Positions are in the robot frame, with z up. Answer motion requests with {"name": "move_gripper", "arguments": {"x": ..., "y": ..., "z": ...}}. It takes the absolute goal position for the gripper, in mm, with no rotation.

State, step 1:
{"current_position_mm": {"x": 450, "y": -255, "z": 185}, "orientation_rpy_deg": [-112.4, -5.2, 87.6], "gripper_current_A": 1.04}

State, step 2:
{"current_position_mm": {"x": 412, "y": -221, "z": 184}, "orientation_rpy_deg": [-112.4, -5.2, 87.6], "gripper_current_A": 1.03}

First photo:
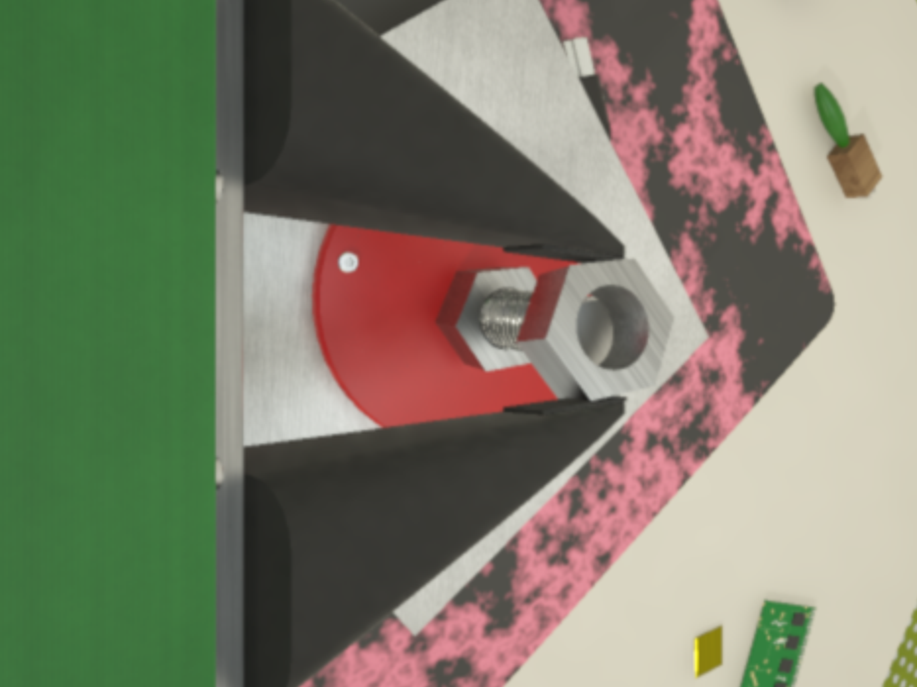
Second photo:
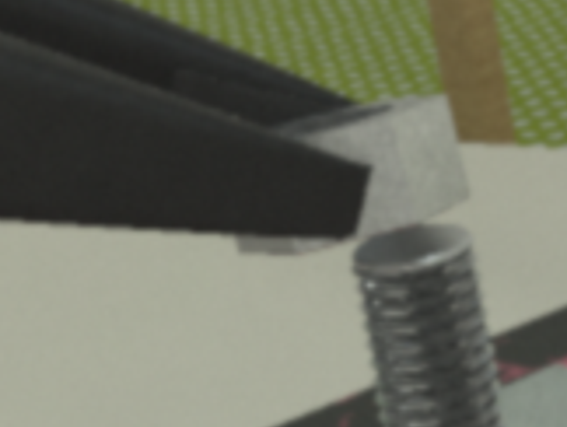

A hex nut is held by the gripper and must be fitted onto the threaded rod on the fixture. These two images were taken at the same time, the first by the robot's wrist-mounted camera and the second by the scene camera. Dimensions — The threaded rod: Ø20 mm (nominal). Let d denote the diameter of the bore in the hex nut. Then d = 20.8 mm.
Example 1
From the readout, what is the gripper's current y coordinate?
-221

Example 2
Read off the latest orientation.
[-112.4, -5.2, 87.6]

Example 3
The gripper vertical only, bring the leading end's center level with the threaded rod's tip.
{"name": "move_gripper", "arguments": {"x": 412, "y": -221, "z": 180}}

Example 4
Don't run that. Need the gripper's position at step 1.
{"x": 450, "y": -255, "z": 185}
